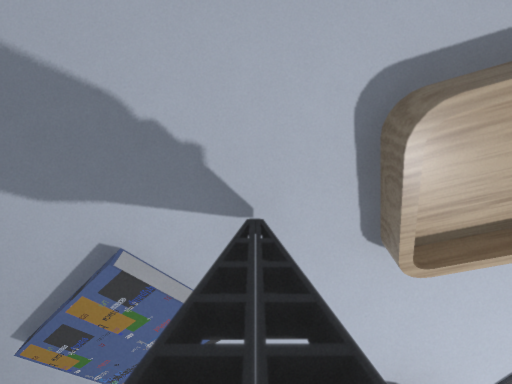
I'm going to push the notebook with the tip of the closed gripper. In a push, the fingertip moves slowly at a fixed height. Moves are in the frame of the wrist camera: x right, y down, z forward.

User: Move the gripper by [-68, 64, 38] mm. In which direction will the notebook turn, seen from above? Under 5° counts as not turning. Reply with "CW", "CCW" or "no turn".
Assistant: no turn
